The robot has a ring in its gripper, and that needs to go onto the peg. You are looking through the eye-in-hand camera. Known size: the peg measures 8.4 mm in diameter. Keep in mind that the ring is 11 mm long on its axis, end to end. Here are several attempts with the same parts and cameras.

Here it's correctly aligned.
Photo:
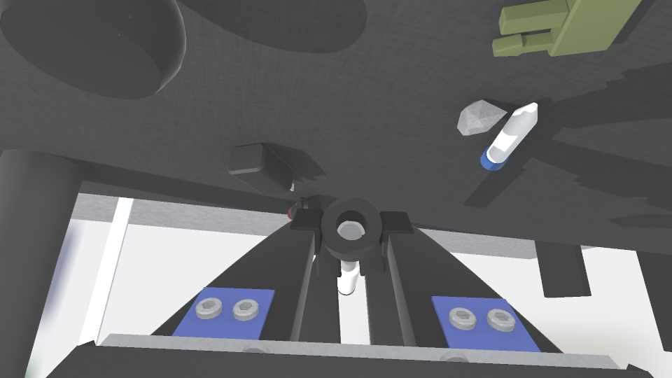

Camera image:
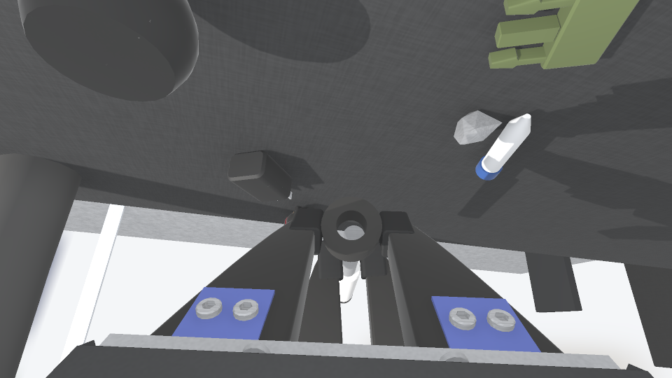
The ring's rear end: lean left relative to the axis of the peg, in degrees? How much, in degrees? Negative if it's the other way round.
1.0
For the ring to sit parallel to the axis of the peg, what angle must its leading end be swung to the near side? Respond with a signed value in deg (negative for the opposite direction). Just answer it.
2.5
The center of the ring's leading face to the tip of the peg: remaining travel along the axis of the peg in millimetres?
3.4 mm

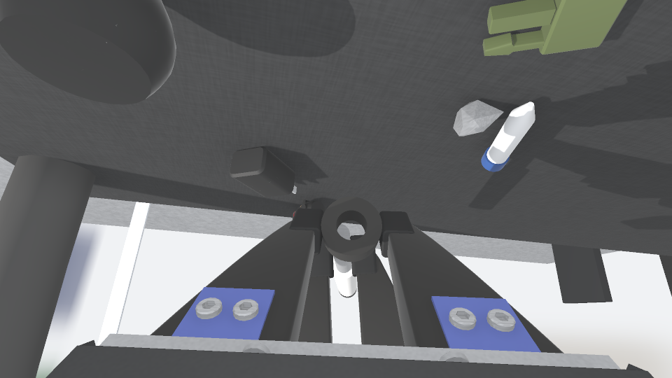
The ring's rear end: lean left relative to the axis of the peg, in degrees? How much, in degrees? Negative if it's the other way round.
-2.1
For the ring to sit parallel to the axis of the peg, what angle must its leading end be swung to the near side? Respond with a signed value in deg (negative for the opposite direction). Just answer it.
0.9
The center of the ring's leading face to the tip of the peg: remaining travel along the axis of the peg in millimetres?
1.0 mm
